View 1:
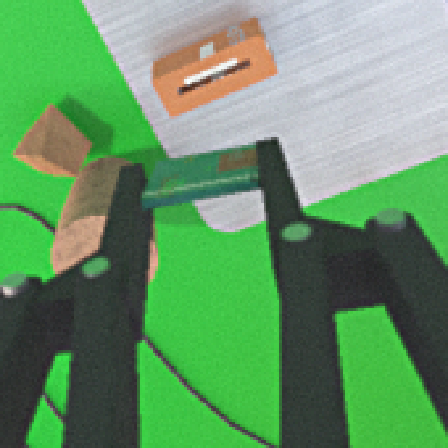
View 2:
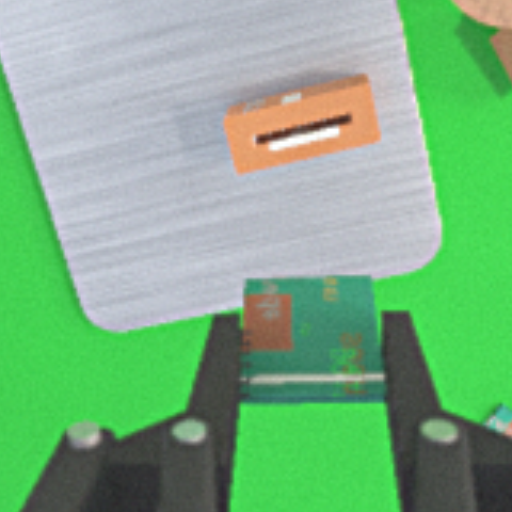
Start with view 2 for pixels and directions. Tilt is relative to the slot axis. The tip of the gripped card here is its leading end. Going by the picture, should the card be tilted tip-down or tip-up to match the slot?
tip-down
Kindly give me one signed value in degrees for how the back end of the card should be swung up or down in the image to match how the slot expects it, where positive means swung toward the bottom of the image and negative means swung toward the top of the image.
-18°
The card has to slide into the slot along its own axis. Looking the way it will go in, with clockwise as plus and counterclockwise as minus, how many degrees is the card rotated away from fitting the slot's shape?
+12°
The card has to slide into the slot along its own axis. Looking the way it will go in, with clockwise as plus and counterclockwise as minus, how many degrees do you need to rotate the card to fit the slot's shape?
-12°
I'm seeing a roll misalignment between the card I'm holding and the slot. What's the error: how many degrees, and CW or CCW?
12° CW
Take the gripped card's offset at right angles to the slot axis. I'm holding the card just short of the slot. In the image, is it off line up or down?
down
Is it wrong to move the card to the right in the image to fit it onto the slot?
Yes
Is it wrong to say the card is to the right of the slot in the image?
No
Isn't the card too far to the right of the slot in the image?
Yes
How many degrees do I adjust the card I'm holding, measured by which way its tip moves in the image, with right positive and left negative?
3°
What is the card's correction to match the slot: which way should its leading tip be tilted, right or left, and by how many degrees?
Right, 3 degrees
